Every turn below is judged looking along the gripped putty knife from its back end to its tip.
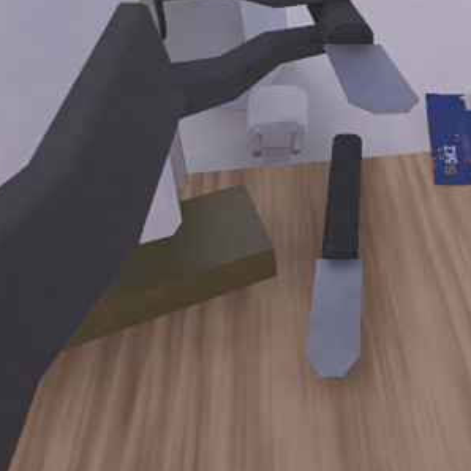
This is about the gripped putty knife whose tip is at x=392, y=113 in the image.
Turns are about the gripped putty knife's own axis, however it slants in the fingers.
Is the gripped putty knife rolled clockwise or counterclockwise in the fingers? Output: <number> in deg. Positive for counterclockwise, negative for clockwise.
5

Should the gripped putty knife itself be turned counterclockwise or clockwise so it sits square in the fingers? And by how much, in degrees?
Clockwise, 5°
